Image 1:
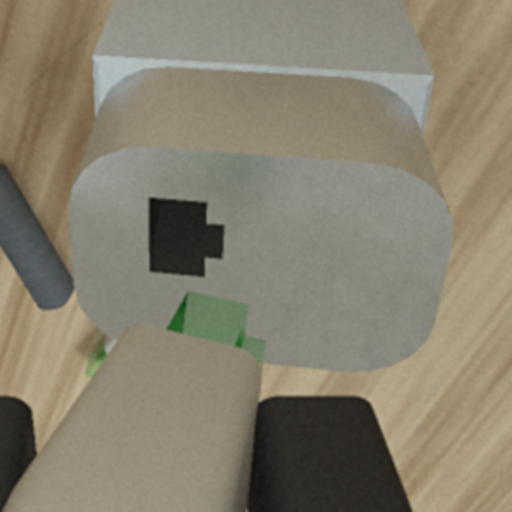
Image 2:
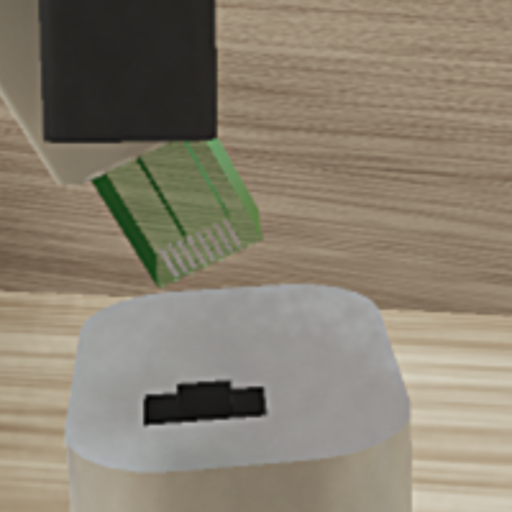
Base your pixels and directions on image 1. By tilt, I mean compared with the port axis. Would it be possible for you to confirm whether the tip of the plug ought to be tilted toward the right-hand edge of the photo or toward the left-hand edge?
It ought to be tilted toward the left-hand edge.

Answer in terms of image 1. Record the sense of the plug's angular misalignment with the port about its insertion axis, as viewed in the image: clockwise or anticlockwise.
clockwise

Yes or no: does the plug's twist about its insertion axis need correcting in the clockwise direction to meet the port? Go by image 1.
No

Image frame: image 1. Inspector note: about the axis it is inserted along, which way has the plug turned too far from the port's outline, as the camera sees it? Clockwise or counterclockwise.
clockwise

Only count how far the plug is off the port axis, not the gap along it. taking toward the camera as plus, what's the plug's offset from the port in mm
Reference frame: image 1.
-1.0 mm

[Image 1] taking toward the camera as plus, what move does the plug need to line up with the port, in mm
+1.0 mm

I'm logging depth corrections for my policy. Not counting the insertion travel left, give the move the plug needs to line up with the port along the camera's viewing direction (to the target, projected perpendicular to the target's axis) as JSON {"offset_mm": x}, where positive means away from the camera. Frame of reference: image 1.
{"offset_mm": -1.0}

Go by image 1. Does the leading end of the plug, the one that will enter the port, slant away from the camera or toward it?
away

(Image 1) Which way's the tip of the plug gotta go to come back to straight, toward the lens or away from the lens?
Toward

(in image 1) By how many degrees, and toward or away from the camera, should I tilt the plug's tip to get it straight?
24.6 degrees, toward the camera.

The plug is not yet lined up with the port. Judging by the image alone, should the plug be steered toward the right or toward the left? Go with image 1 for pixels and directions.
Toward the left

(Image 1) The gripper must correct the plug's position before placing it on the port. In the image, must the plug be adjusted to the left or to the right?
To the left

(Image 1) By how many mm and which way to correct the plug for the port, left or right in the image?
5.2 mm left
